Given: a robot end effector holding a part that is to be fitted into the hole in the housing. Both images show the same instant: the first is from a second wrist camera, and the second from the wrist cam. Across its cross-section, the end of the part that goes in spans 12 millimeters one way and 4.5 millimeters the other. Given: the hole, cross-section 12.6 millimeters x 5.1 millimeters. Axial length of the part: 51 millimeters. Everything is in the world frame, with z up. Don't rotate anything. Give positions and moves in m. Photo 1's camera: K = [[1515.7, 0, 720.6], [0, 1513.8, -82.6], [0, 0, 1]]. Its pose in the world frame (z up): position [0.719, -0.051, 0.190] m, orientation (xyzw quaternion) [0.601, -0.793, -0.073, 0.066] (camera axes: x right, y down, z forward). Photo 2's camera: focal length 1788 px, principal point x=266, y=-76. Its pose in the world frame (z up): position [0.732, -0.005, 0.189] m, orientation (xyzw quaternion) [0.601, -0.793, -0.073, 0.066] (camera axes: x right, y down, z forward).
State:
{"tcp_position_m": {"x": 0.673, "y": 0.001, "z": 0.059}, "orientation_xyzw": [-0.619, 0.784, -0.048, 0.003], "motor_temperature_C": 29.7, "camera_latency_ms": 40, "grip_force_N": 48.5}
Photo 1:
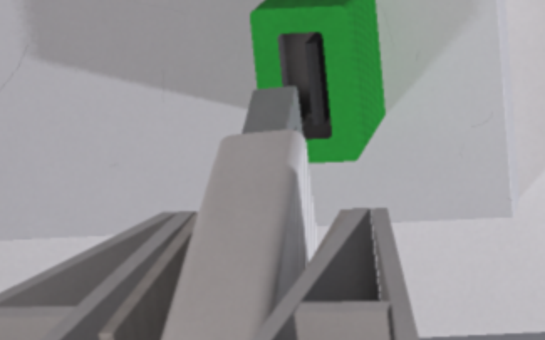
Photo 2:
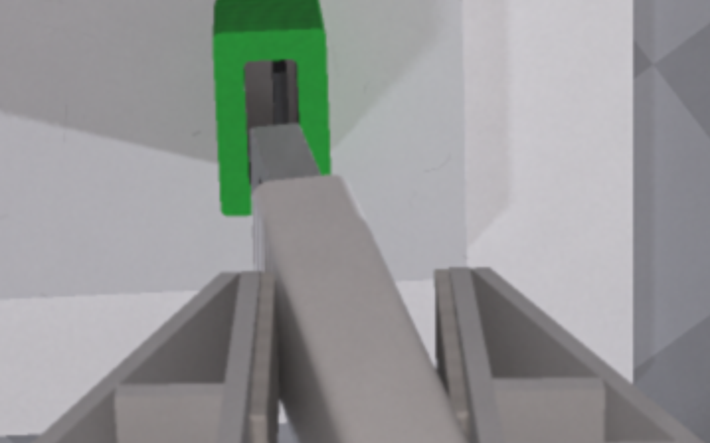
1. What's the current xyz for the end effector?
{"x": 0.673, "y": 0.001, "z": 0.059}
